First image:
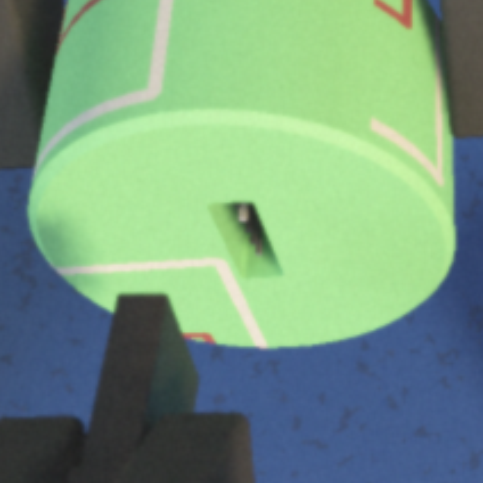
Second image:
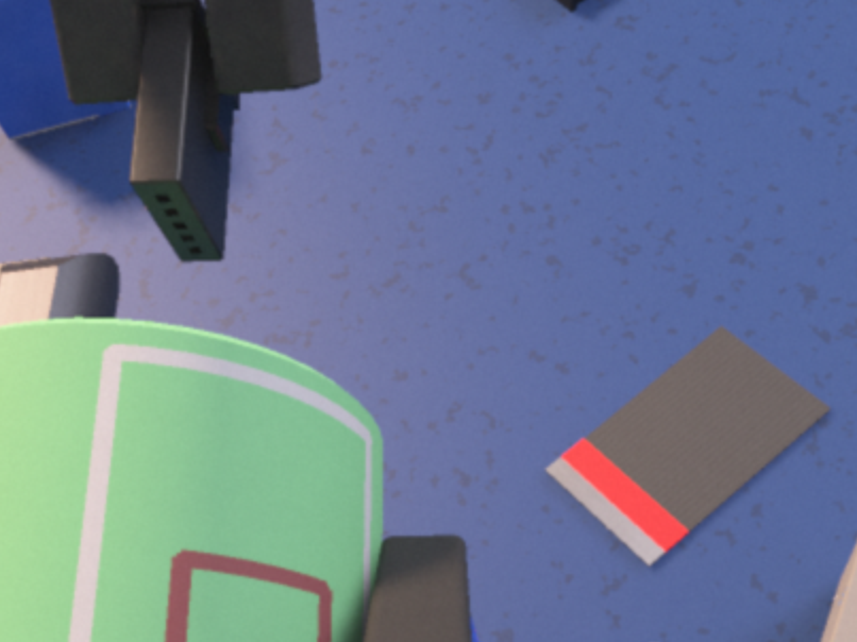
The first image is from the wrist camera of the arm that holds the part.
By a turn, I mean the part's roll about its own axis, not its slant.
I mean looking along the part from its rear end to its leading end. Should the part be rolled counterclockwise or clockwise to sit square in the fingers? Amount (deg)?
0°
